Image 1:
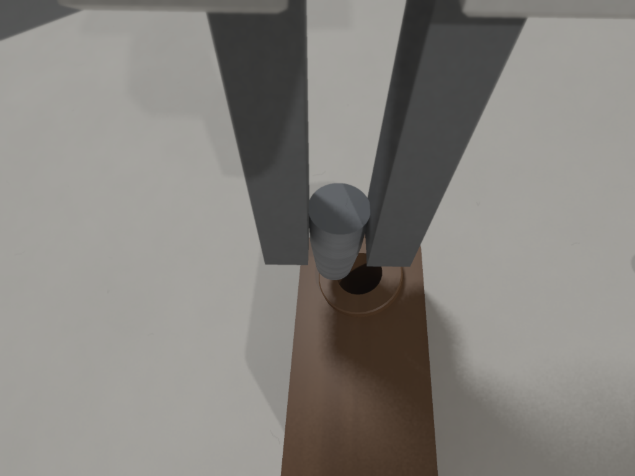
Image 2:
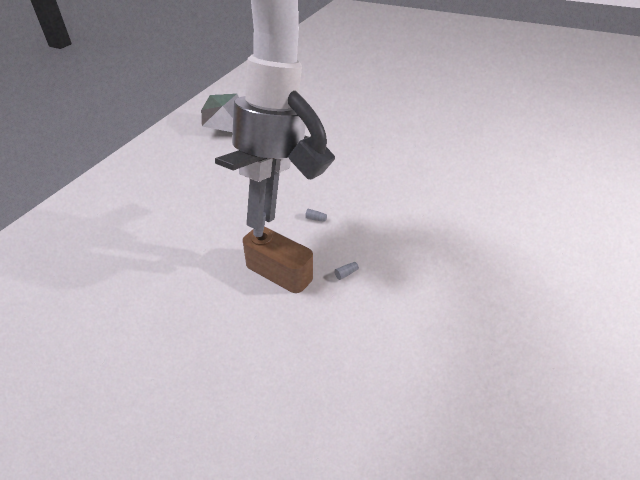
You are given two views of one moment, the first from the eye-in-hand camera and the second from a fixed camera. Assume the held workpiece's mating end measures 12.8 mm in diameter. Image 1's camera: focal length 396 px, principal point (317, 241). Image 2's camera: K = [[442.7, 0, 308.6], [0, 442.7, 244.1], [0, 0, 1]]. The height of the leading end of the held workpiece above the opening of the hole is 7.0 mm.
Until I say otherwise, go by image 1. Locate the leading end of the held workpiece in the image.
(333, 263)
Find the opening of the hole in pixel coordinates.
(359, 273)
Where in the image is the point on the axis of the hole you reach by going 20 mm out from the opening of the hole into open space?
(345, 238)
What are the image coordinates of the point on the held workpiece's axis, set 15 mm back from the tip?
(336, 235)
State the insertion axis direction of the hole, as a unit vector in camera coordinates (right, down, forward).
[0.25, 0.49, 0.84]
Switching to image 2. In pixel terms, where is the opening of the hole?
(261, 236)
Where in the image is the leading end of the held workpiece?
(258, 234)
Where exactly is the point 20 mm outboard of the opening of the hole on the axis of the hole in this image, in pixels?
(260, 223)
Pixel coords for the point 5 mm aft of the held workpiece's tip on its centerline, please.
(258, 230)
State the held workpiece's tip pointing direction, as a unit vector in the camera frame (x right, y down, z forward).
[-0.13, 0.85, 0.51]
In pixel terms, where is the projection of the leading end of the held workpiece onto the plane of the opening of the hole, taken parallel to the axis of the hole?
(258, 239)
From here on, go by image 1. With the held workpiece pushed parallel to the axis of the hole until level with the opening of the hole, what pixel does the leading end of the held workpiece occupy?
(339, 274)
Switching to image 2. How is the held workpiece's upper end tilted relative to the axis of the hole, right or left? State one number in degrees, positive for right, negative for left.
9.9
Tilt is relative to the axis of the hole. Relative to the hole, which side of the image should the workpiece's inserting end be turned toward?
Right
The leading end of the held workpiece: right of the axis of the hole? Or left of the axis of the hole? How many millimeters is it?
4 mm left
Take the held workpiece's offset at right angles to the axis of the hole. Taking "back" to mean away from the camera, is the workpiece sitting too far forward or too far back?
too far forward
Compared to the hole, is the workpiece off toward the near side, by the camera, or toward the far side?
Toward the near side, 4 mm.
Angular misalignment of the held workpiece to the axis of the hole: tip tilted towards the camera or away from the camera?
Towards
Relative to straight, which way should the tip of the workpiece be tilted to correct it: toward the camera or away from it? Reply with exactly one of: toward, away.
away
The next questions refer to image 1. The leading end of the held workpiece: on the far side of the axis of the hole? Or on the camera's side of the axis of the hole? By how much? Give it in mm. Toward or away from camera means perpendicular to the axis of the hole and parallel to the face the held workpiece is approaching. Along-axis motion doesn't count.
2 mm to the far side
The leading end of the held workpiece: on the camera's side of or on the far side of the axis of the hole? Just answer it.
Far side
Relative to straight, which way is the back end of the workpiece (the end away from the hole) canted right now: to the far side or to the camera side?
Camera side
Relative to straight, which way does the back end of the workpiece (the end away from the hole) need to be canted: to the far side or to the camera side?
Far side
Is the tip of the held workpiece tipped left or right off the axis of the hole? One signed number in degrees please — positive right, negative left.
-14.3
